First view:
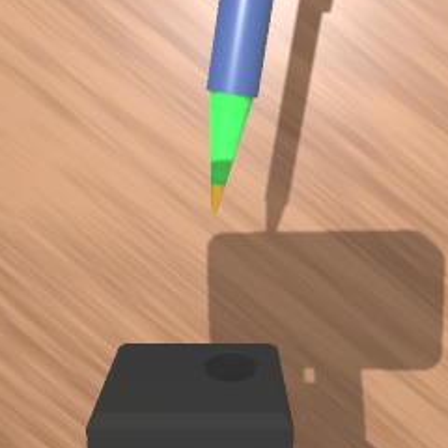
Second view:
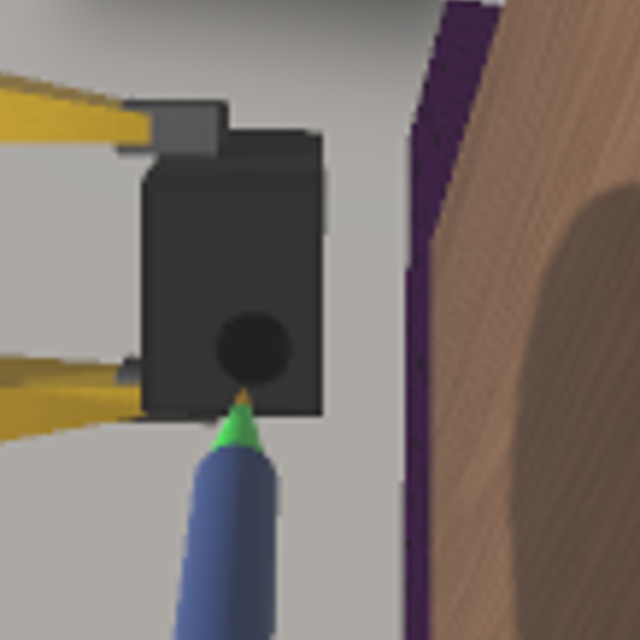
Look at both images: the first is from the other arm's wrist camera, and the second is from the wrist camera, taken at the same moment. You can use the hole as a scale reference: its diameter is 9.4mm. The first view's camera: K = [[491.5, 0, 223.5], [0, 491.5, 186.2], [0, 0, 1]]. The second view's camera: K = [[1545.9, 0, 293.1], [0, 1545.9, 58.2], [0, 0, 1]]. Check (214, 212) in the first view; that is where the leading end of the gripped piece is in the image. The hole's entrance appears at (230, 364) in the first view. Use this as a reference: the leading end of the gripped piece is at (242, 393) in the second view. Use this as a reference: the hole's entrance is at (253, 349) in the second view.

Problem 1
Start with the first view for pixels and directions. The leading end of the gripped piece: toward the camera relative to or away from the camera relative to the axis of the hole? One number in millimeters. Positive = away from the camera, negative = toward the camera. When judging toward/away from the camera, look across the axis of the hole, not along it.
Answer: -0.2
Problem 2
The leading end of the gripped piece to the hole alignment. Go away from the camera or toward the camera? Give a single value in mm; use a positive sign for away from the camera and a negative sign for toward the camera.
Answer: 0.2
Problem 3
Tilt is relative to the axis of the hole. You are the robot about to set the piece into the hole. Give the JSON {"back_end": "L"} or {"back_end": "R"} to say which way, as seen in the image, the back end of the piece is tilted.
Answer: {"back_end": "R"}
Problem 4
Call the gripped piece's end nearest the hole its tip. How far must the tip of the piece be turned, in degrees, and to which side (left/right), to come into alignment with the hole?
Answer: 9 degrees, right
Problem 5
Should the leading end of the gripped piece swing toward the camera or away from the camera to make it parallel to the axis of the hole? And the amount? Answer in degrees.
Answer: 0°
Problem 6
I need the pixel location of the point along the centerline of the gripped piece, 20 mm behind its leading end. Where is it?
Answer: (232, 89)
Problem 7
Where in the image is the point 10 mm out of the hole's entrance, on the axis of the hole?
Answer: (230, 311)
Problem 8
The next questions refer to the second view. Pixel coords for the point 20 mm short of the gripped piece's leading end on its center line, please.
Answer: (235, 486)
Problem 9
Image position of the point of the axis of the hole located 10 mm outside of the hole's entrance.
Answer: (250, 372)
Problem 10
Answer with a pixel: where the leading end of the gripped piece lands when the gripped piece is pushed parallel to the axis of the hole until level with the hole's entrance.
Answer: (252, 328)
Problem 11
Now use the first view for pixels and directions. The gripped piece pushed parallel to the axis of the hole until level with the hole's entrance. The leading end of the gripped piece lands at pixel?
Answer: (214, 365)
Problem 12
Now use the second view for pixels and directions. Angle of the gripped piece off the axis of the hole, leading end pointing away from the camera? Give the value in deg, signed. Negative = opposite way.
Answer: -8
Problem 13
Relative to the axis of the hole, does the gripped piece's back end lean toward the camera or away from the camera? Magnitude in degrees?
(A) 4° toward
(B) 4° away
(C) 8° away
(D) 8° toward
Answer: C
